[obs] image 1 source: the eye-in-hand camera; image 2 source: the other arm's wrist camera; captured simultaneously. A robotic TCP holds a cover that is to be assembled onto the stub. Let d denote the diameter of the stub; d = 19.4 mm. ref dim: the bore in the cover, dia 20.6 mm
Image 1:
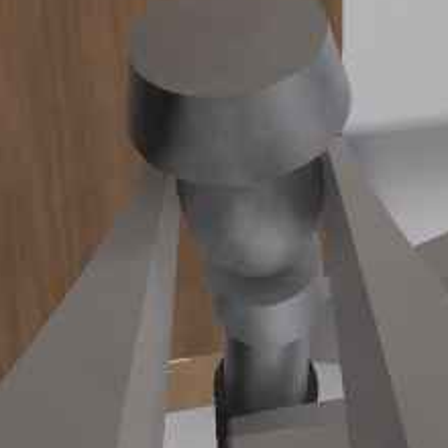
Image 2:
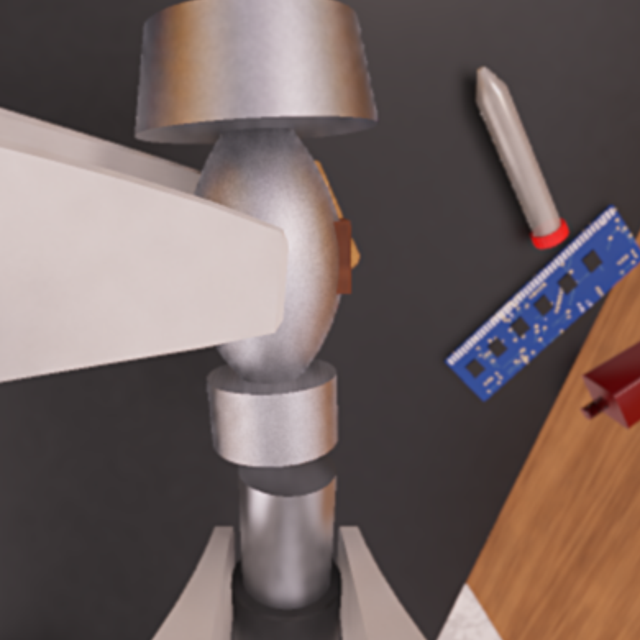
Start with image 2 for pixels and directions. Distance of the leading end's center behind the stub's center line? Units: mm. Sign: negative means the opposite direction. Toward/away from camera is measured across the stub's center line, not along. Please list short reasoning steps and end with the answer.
Image 2: leading end at (275, 439), stub at (287, 468)
Image 1: leading end at (267, 292), stub at (266, 303)
Let g be the gap along the axis, d the offset away from image 2's camera, and s the offset to the right in image 2
s ≈ -2.3 mm
In image 2 it looks 5.4 mm out along the axis: 0.84 g + 0.54 d + 0.01 s = 5.4
In image 1 it looks 0.2 mm across the axis (right is positive): -1.0 d - 0.04 s = 0.2
Solving: g = 6.5 mm, d = -0.1 mm
So: -0.1
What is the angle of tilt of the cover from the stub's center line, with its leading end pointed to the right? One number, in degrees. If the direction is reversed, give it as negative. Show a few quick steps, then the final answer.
Leading end at (275, 439)
50 mm back along its center line: (258, 157)
If it were straight, that would be at (274, 157)
The difference has a component of 16.4 px to the left
At about 6.33 px/mm, that's 16.4 / 6.33 = 2.6 mm
Its back end leans asin(2.6 / 50) = 3° that way, so its leading end points to the right
So: 3
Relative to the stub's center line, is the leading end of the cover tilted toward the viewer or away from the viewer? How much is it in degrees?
6° toward
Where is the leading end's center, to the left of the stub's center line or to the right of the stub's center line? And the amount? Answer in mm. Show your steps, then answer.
Leading end at (275, 439), stub at (287, 468)
Gap along the axis ≈ 6.6 mm
Pushed straight on, it lands at (275, 468)
Its miss has a component of 11.7 px to the left
Scale that way ≈ 5.03 px/mm
Offset = 11.7 / 5.03 = 2.3 mm
So: 2.3 mm left
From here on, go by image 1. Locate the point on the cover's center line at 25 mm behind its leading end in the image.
(255, 212)
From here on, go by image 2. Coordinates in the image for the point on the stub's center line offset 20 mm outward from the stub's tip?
(287, 375)
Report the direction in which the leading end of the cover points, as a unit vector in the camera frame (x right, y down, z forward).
[0.05, 0.93, 0.36]
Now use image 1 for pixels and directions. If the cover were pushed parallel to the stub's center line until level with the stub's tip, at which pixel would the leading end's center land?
(267, 313)
